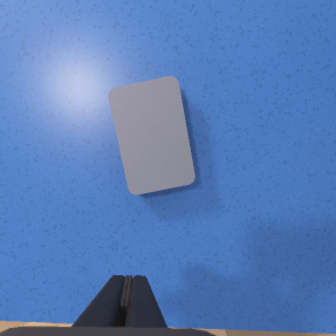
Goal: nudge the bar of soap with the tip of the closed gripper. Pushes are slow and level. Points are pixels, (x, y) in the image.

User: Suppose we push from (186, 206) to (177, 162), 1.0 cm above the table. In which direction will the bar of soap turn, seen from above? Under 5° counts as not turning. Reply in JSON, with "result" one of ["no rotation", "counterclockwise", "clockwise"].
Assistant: {"result": "counterclockwise"}
